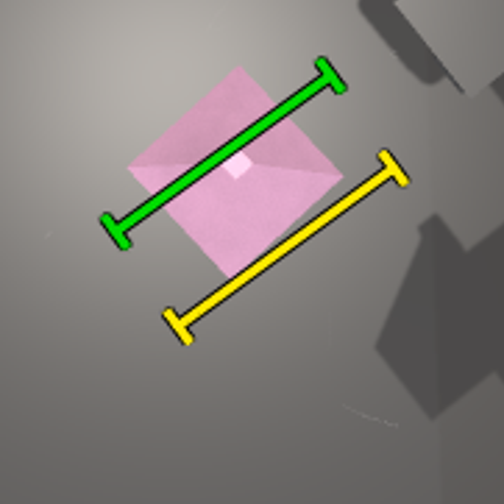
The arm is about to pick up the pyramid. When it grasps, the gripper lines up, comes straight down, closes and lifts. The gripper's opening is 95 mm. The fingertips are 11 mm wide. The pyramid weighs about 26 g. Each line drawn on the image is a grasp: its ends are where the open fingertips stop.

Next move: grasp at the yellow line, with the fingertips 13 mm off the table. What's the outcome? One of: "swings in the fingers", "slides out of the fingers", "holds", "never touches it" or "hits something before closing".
never touches it
